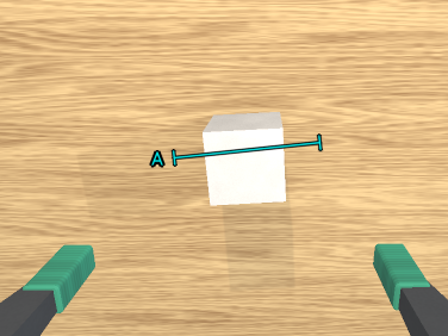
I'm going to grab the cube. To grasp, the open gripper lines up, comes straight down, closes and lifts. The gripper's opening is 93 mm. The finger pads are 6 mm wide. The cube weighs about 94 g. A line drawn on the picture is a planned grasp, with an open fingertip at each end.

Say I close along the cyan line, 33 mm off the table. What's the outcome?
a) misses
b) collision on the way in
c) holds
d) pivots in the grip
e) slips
c
